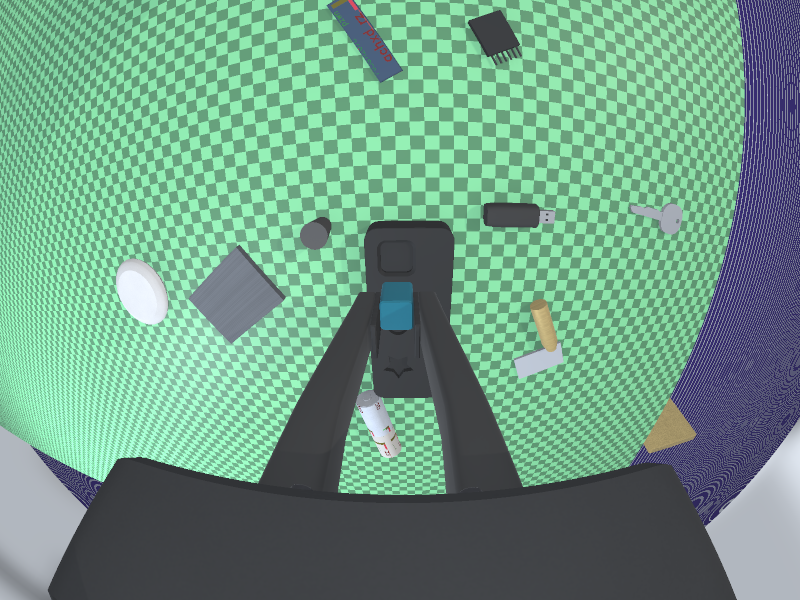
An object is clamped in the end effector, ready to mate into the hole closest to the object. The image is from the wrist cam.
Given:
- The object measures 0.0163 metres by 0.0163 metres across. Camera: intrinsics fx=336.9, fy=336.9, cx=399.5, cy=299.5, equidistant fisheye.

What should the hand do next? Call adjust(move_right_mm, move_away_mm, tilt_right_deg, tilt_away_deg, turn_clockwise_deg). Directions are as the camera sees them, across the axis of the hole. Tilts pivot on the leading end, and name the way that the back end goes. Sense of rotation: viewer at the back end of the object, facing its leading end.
adjust(-1.5, -11.3, 0, 0, 0)
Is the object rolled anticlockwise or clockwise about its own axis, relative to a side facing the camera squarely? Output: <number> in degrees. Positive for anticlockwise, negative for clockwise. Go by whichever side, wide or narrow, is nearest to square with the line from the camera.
+3
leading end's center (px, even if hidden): (397,295)
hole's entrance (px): (396,258)
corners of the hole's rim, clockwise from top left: (379,243), (413,243), (412,273), (380,273)
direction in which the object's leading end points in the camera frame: [0.01, -0.46, 0.89]
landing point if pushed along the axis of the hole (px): (398,276)
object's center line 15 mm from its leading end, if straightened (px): (397,308)
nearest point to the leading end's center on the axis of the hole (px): (395,275)
